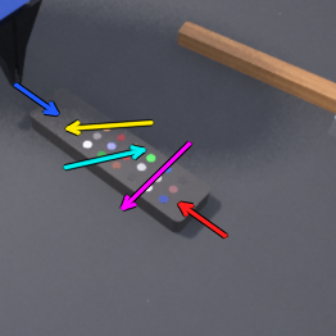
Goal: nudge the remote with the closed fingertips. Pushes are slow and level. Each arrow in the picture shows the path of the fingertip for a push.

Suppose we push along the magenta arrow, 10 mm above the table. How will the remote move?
It slides, and turns clockwise by about 35° (seen from above).
